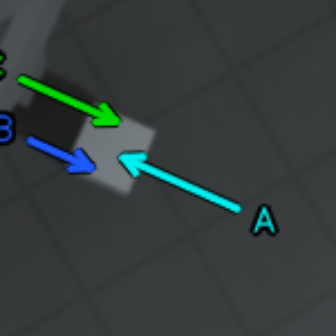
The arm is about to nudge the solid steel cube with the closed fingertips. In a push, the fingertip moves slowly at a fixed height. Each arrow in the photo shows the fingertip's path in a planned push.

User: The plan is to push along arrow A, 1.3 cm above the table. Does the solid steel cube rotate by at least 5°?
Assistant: No
